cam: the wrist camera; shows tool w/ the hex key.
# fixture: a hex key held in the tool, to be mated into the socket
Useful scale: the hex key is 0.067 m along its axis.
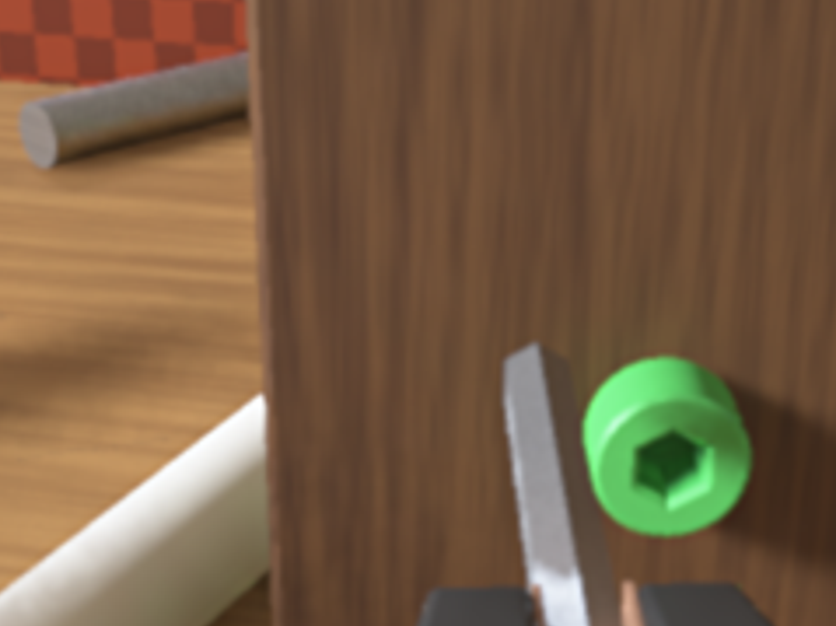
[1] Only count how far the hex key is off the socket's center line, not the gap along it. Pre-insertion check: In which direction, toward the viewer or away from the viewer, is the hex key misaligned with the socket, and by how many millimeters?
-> Toward the viewer, 14 mm
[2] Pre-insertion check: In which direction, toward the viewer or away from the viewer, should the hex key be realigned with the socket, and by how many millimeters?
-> Away from the viewer, 14 mm
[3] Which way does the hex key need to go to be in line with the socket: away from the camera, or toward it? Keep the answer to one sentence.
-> It needs to go away from the camera.
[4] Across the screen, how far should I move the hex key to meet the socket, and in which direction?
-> 9 mm to the right
